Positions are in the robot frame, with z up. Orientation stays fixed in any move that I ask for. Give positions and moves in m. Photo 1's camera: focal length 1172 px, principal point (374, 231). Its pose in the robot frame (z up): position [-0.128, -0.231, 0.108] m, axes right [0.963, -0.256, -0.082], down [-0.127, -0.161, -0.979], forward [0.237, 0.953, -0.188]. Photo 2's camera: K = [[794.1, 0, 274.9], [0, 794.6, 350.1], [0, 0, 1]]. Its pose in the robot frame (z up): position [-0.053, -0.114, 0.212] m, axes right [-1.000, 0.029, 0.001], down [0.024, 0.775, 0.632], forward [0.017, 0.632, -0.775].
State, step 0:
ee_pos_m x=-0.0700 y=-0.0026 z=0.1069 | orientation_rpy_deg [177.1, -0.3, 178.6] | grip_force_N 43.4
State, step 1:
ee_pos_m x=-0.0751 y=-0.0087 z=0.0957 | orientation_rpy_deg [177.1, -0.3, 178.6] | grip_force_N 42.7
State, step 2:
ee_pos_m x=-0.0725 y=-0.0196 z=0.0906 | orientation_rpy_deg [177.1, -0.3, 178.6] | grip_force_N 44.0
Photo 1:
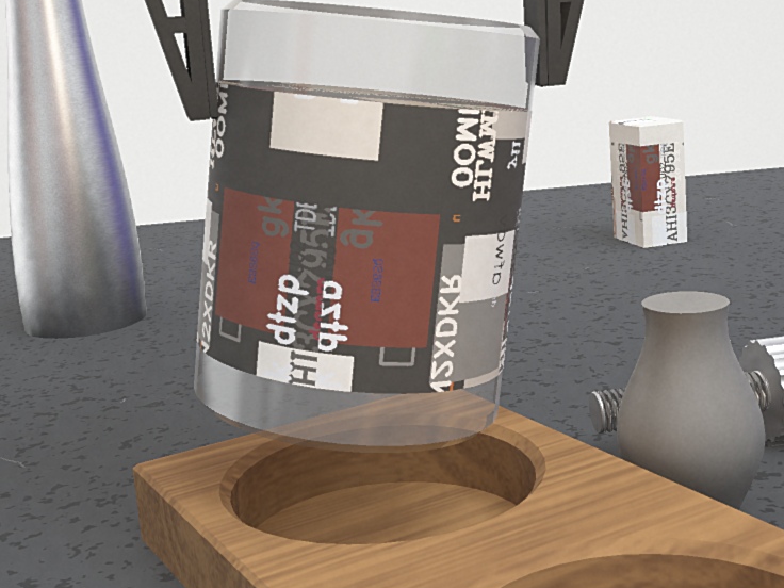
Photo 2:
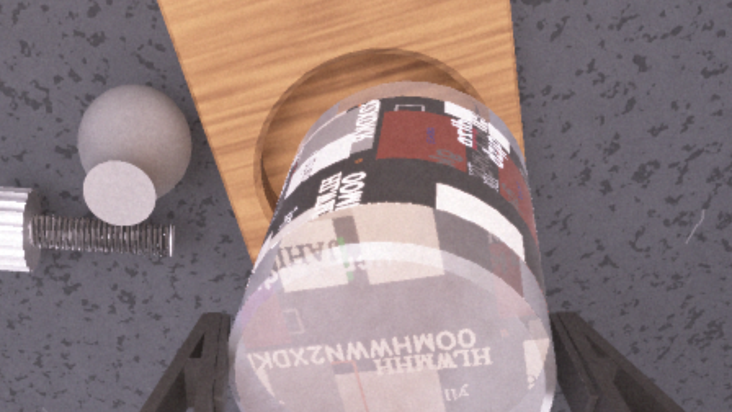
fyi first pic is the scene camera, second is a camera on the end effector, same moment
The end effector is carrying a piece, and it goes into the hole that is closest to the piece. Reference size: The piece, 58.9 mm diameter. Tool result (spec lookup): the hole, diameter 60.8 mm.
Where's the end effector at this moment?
x=-0.0725 y=-0.0196 z=0.0906

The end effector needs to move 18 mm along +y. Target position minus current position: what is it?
x=0.0000 y=0.0180 z=0.0000

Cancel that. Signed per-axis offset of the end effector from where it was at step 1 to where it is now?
x=0.0026 y=-0.0109 z=-0.0051

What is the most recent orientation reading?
[177.1, -0.3, 178.6]
